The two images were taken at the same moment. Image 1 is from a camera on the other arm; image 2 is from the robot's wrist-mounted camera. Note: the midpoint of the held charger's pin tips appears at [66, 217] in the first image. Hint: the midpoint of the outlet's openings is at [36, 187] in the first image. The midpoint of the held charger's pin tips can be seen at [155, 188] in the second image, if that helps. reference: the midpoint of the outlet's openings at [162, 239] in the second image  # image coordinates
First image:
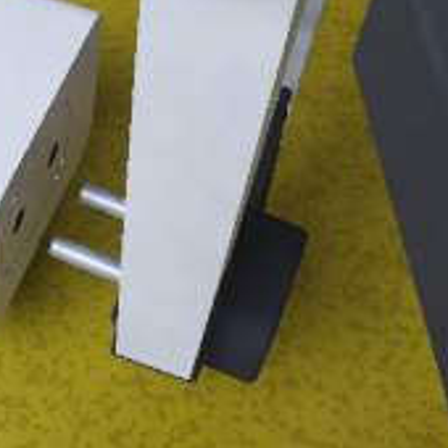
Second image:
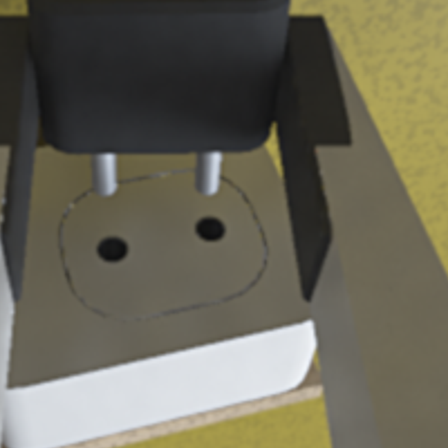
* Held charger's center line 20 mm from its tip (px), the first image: [154, 253]
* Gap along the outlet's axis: 7.5 mm
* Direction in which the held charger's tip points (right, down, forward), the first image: [-0.90, -0.35, 0.25]
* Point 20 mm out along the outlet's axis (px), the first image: [125, 219]
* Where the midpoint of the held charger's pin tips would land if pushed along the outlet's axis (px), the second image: [154, 211]
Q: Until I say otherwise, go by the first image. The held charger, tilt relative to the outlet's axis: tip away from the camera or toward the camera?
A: Toward
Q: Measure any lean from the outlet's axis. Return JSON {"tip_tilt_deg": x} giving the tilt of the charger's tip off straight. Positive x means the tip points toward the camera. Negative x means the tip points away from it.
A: {"tip_tilt_deg": 3}
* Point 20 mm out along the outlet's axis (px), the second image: [165, 172]
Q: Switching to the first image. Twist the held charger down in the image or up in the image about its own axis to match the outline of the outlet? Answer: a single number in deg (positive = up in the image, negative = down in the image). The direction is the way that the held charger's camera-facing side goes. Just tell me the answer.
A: -13
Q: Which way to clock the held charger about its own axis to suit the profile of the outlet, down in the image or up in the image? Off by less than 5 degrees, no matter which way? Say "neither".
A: Down
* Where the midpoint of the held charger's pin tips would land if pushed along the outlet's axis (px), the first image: [34, 205]
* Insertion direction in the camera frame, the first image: [-0.90, -0.31, 0.29]
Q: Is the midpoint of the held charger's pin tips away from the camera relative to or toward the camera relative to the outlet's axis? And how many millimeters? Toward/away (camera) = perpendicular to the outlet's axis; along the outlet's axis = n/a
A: 5.1 mm away
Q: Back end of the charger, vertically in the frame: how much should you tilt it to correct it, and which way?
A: 2°, up
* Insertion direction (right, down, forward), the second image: [0.01, 0.71, 0.71]
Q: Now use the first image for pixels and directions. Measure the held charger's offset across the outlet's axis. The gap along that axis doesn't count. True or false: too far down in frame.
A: True
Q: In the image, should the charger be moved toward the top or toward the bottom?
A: Top
